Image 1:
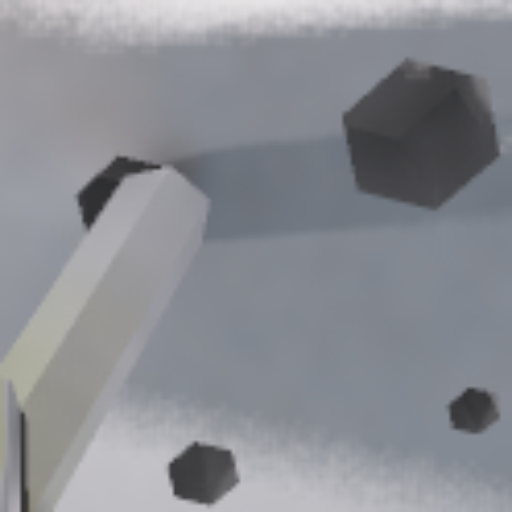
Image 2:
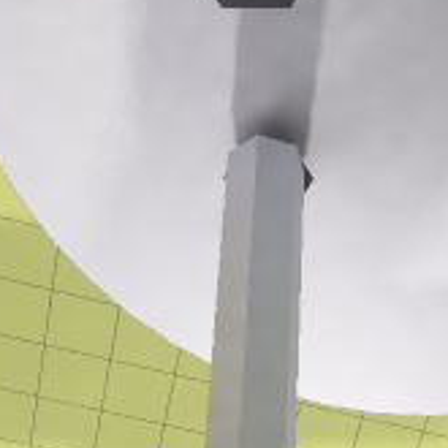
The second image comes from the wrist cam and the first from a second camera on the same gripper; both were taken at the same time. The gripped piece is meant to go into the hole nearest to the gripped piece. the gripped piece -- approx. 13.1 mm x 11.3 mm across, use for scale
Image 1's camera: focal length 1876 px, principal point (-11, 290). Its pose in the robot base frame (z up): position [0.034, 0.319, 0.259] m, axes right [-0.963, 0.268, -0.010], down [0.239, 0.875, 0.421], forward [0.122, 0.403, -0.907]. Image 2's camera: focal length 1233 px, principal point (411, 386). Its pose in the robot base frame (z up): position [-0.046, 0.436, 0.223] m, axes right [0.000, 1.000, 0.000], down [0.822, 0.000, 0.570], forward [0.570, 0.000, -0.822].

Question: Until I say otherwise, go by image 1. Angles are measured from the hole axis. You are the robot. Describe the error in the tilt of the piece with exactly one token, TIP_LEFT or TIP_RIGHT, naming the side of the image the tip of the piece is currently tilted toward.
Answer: TIP_RIGHT

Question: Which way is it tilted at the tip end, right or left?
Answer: right

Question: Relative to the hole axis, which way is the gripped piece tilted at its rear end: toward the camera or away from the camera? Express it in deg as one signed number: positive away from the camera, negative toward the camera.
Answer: 3

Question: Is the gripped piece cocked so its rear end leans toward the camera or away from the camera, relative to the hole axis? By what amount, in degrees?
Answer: away, 3°

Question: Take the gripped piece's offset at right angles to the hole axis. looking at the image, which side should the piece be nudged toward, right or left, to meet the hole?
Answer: left

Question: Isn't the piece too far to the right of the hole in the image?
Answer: Yes

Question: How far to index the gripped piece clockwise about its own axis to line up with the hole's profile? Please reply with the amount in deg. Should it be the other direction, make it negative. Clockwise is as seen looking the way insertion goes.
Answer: -23

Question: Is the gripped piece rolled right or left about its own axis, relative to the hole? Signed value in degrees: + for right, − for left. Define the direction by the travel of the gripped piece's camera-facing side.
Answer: 23
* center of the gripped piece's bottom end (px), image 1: (163, 209)
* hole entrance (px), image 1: (132, 208)
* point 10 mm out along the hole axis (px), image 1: (137, 238)
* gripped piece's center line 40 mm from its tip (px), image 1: (61, 377)
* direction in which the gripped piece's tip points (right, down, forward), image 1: [0.36, -0.50, 0.79]
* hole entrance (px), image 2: (268, 178)
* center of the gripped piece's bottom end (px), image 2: (266, 163)
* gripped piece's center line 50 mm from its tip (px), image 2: (252, 422)
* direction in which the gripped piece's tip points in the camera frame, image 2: [-0.02, -0.83, 0.56]
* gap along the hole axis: 2.6 mm
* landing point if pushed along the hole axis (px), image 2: (268, 156)
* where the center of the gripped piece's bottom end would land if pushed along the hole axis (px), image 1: (161, 202)
